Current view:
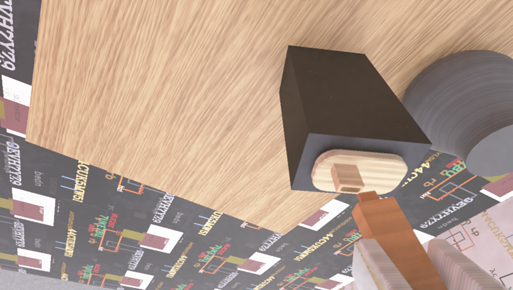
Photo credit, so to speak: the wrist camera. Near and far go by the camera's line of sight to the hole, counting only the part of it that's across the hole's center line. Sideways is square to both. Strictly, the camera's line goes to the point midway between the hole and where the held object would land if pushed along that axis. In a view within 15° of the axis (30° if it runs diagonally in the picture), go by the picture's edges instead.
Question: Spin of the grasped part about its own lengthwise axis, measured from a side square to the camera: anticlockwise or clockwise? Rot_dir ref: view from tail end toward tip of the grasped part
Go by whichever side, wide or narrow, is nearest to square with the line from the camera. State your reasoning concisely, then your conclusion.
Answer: Across its tip, its midline runs from x=357, y=194 to x=374, y=191
Square to the camera, that would run from x=357, y=196 to x=374, y=189
So it's rolled about 30° clockwise
Answer: Clockwise

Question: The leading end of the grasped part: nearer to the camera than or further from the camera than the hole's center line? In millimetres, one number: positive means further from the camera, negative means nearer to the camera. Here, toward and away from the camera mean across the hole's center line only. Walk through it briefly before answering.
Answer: Tip at x=365, y=192, hole at x=350, y=189
Gap along the axis ≈ 7.8 mm
Pushed straight in, it lands at x=361, y=180
Its miss has a component of 6.4 px nearer to the camera
Scale that way ≈ 1.26 px/mm
Offset = 6.4 / 1.26 = 5.1 mm
Answer: -5.1

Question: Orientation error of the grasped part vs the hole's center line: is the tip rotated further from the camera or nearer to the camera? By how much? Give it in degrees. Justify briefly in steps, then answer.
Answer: If it were straight, the grasped part would be seen about 55° from end-on
It's seen about 67° from end-on
Its tail end leans 67 - 55 = 12° further from the camera, so its tip points nearer to the camera
Answer: 12° nearer

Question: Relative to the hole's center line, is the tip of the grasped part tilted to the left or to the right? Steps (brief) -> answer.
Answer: Tip at x=365, y=192
30 mm back along its center line: x=399, y=258
If it were straight, that would be at x=390, y=255
The difference has a component of 8.7 px to the right
At about 2.76 px/mm, that's 8.7 / 2.76 = 3.2 mm
Its tail end leans asin(3.2 / 30) = 6° that way, so its tip points to the left
Answer: Left

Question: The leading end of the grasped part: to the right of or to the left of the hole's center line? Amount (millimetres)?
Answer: 6.2 mm right
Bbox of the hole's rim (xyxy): [339, 186, 361, 192]
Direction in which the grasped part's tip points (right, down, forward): [-0.18, -0.75, 0.64]
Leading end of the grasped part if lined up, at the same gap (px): x=354, y=202
